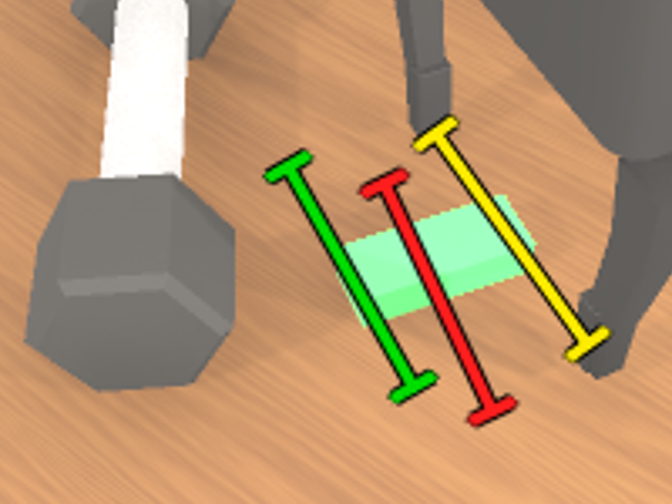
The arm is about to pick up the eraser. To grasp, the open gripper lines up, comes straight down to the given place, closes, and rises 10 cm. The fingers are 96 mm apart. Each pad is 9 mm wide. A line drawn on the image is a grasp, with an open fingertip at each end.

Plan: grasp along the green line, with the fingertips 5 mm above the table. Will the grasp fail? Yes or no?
No
